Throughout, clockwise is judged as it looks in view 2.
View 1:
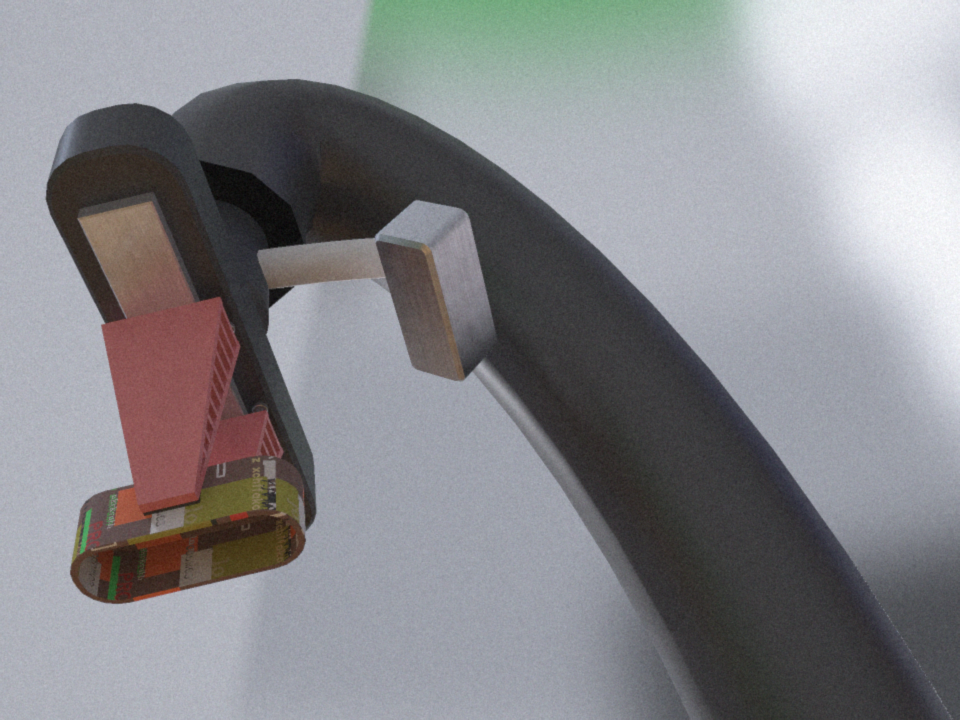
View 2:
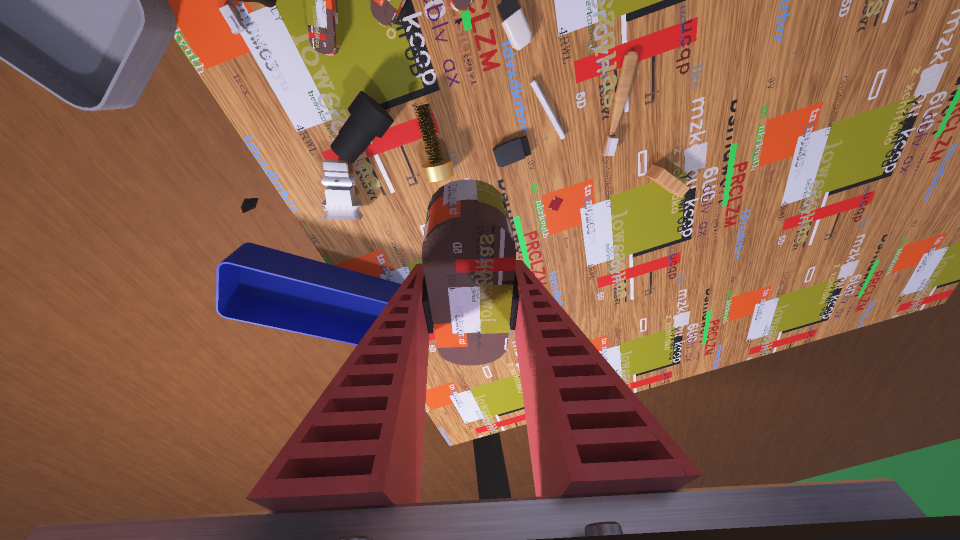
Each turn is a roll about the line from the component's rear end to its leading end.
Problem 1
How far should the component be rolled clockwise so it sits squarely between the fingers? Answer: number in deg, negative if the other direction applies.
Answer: 0
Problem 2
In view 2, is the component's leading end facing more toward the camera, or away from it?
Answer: away
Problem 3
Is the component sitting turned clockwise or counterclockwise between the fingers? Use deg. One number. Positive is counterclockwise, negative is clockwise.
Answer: 0
